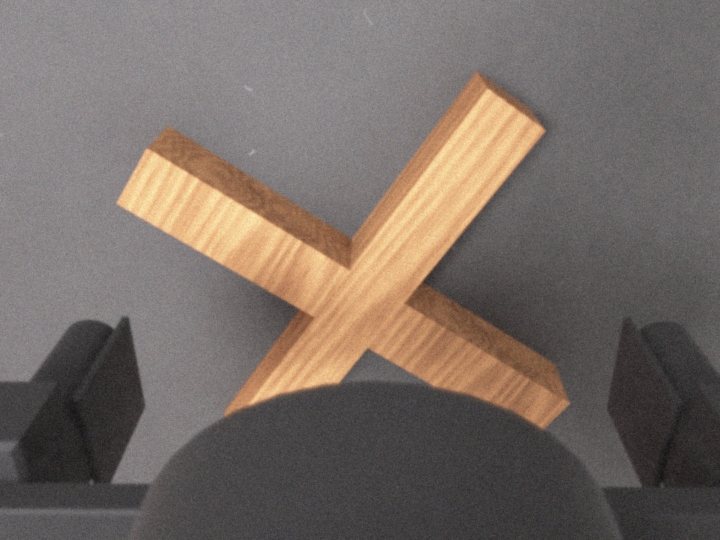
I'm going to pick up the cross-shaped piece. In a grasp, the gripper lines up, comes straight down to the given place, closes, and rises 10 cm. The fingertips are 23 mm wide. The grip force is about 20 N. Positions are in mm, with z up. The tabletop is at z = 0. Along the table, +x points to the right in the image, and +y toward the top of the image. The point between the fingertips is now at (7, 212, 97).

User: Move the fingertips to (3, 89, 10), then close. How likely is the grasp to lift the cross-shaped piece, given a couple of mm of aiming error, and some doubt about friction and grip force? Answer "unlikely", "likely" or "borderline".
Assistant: unlikely
